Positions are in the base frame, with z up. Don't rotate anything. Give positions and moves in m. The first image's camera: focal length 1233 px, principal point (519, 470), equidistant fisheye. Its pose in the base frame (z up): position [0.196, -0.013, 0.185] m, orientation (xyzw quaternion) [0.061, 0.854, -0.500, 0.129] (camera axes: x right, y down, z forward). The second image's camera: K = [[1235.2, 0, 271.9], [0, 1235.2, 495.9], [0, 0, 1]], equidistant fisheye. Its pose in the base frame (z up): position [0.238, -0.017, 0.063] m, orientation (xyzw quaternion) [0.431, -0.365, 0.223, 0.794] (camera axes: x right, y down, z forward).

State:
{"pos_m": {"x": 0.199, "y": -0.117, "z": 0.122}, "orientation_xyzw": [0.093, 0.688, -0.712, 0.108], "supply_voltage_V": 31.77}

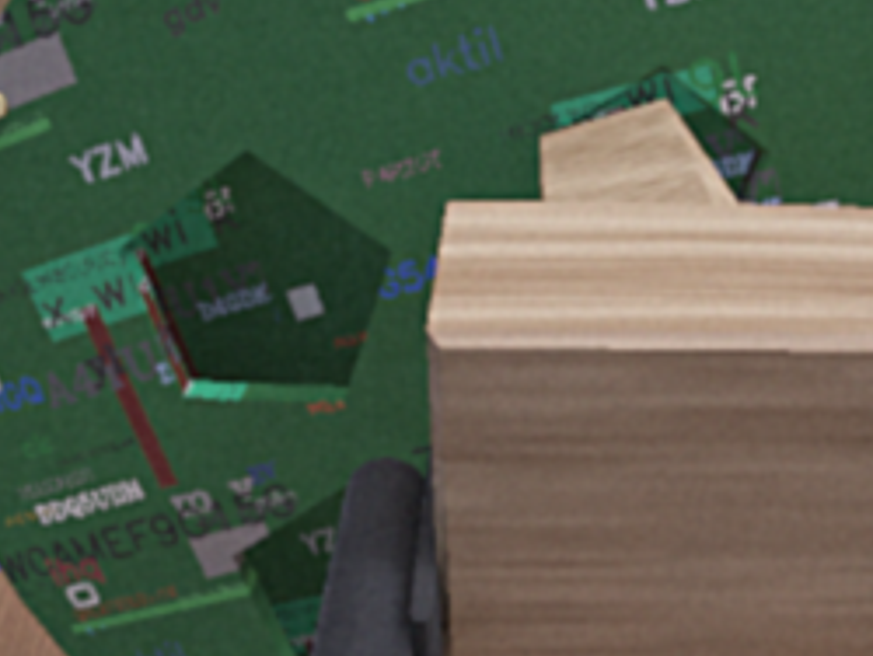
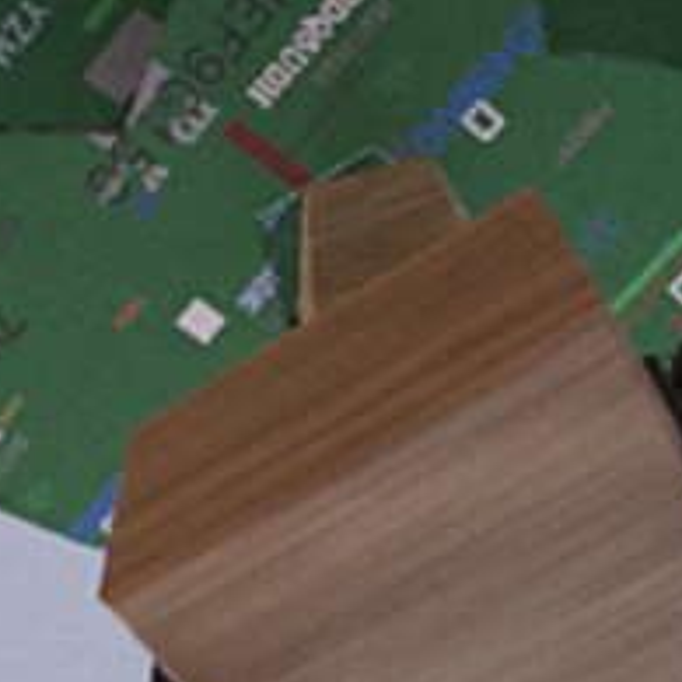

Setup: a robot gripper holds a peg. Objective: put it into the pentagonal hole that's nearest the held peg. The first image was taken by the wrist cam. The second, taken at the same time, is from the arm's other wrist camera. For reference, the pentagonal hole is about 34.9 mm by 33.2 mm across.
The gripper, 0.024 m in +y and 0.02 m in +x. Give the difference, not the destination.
{"x": 0.020, "y": 0.024, "z": 0.000}
